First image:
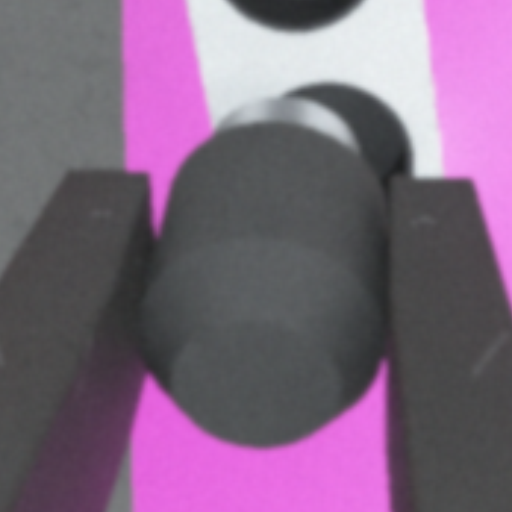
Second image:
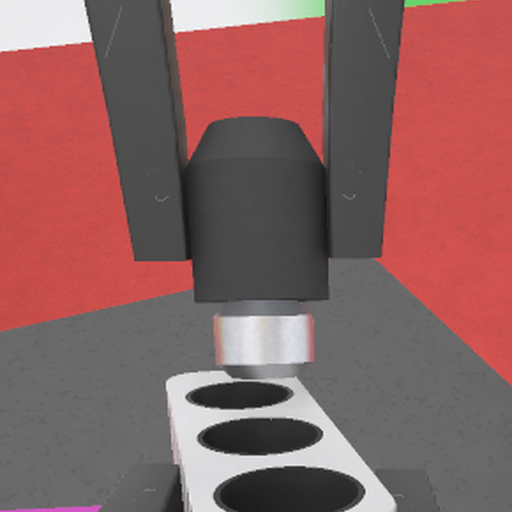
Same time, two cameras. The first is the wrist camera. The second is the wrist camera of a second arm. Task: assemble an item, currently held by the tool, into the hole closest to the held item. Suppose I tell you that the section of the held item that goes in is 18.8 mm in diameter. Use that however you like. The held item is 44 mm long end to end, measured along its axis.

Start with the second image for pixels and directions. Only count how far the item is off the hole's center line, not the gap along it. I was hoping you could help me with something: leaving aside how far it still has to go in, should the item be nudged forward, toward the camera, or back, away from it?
back
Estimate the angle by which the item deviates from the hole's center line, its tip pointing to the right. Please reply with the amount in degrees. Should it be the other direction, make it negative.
0
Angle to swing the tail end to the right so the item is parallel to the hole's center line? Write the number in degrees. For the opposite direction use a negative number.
0
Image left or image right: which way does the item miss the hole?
Image right
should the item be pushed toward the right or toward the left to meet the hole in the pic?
toward the left
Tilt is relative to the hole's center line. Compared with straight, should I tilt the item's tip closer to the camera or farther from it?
Farther from the camera.
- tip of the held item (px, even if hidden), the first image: [284, 154]
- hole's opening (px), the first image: [329, 164]
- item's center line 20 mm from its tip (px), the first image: [272, 248]
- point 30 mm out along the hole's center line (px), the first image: [318, 266]
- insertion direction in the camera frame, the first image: [0.03, -0.48, 0.88]
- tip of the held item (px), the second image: [266, 377]
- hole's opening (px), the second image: [239, 394]
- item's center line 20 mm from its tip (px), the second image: [260, 267]
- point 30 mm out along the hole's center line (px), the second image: [229, 231]
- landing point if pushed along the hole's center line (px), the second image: [267, 397]
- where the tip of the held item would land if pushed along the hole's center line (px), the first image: [286, 143]
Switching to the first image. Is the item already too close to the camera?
Yes
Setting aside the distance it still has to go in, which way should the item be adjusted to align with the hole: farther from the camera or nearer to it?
Farther
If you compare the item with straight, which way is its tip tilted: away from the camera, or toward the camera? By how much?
Toward the camera, 10 degrees
